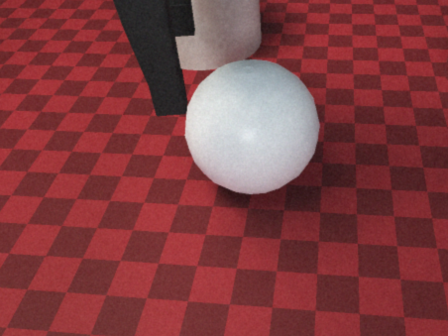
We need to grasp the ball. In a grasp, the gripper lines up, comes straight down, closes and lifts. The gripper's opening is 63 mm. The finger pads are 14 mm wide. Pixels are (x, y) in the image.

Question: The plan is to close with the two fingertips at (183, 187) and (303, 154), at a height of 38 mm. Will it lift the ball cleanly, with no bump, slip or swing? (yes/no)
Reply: no
